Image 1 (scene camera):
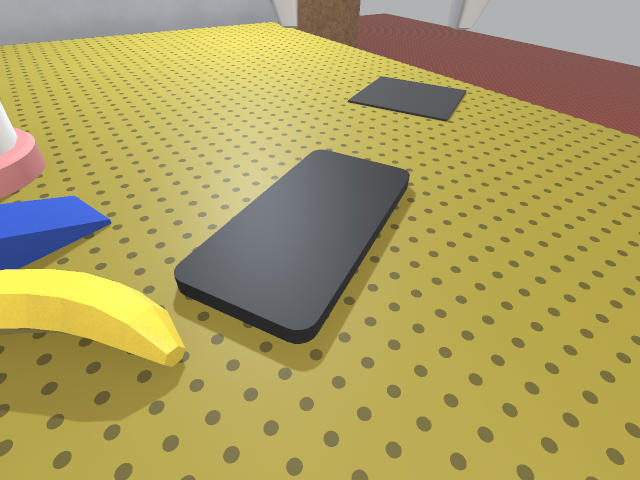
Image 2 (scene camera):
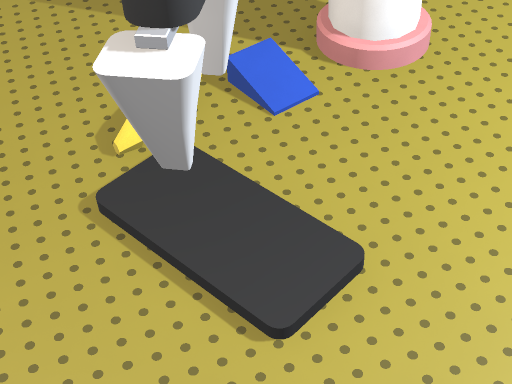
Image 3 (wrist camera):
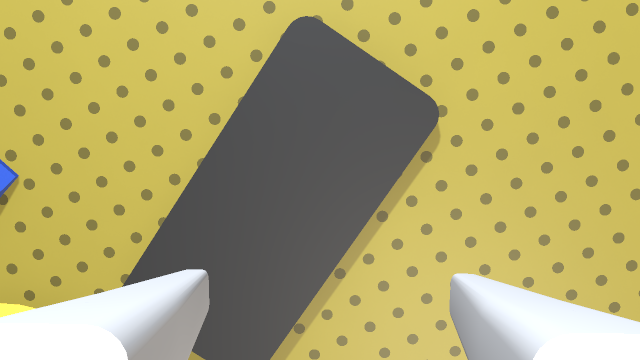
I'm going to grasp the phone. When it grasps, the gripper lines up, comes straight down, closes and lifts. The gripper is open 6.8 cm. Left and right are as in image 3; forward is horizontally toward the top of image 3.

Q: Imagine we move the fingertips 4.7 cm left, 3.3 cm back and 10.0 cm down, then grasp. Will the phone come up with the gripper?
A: No
